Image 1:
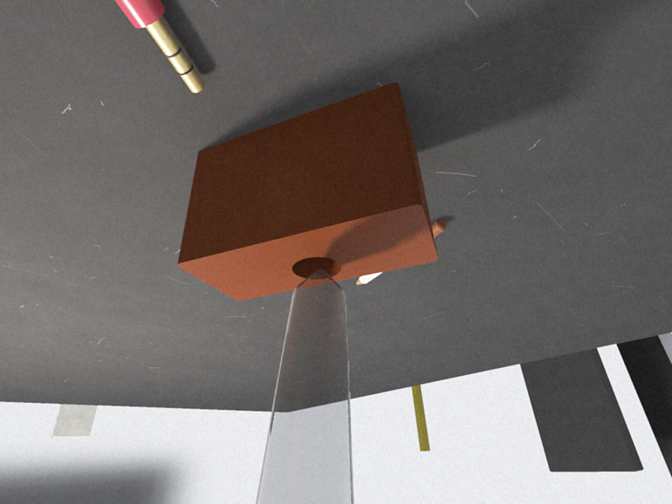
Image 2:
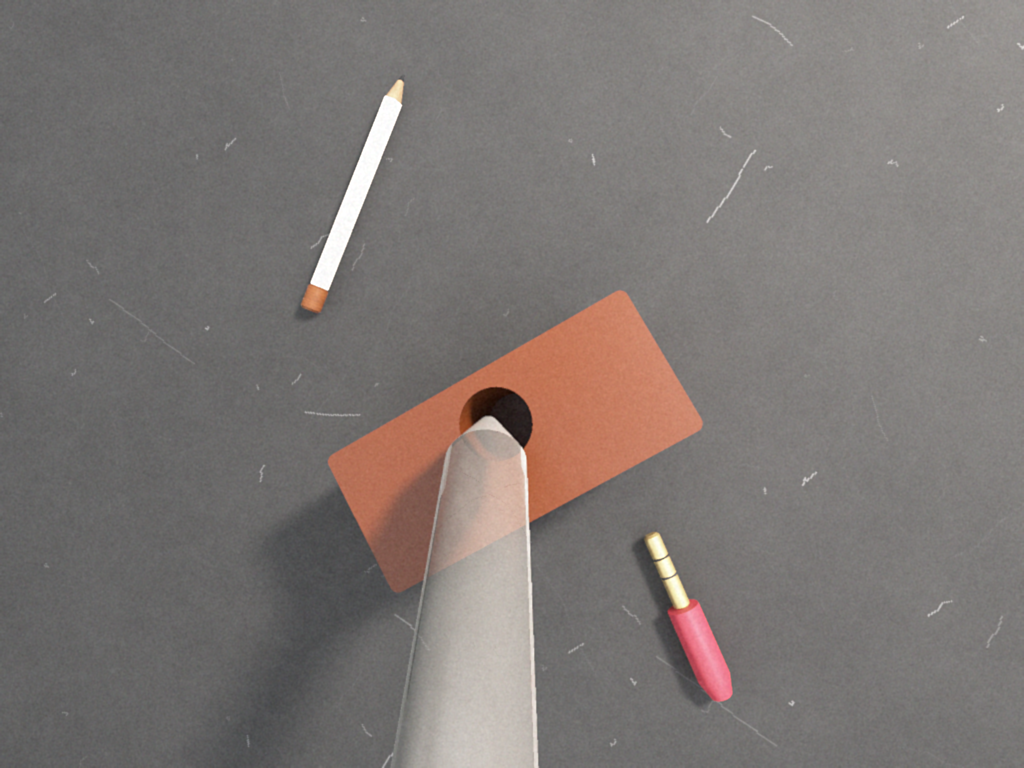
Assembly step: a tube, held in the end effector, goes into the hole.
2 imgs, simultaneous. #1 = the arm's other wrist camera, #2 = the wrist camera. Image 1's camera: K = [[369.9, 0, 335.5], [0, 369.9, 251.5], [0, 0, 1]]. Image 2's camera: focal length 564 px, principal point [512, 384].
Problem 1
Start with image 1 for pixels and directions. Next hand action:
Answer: Swing the tube's rear end 3° to the right and 32° away from the viewer, pivoting on its tip. Shift the tube 1.7 mm to the left. Then guide it straight in.
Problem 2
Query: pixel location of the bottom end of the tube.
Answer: [320, 274]
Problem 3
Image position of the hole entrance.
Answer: [316, 268]
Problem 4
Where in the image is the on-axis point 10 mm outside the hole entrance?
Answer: [317, 288]
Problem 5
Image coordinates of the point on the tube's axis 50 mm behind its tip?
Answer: [315, 353]
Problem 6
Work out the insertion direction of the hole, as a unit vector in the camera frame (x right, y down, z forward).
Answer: [-0.04, -0.87, 0.49]
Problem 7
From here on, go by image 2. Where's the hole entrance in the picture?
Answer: [495, 423]
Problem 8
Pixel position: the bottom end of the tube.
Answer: [488, 424]
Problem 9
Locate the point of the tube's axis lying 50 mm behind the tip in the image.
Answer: [480, 545]
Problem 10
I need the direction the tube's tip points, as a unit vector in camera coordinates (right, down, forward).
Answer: [0.00, -0.48, 0.88]
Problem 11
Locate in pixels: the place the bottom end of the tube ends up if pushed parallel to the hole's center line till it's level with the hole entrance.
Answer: [490, 423]
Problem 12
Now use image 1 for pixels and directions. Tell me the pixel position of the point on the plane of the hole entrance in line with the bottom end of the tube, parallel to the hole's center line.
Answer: [320, 268]
